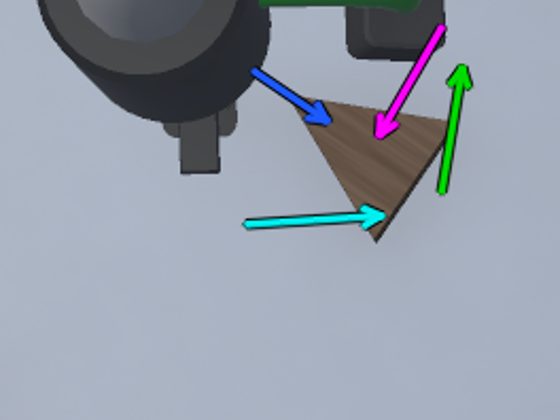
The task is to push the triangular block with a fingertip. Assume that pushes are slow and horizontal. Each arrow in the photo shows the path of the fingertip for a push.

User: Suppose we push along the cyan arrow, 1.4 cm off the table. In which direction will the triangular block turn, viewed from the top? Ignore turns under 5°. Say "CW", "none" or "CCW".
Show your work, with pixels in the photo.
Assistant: The push goes from (247, 224) to (381, 215).
In the photo, it goes mostly right.
The center of mass is at (373, 155).
The push's line passes below the center of mass.
Pushing right, below the center of mass, turns it counterclockwise.
Answer: CCW
